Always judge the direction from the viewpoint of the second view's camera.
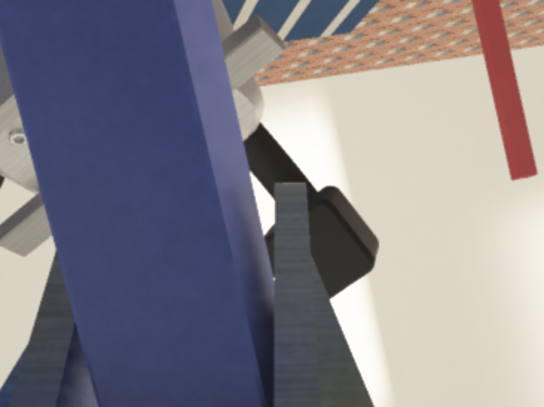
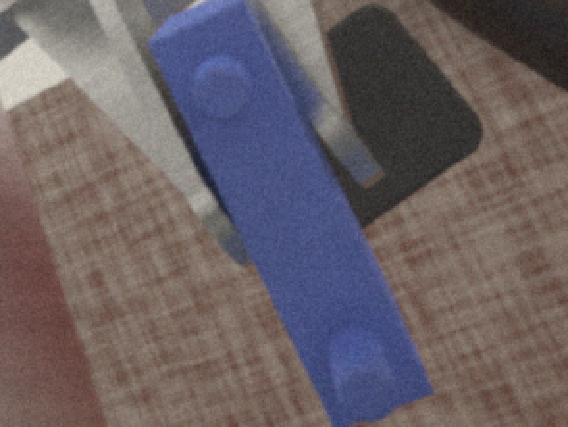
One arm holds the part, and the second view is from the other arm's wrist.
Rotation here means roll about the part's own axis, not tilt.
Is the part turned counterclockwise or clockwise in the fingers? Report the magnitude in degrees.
11° clockwise

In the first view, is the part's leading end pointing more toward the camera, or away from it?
away

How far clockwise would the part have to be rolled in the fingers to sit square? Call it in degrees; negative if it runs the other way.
-11

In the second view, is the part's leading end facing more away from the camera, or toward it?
toward
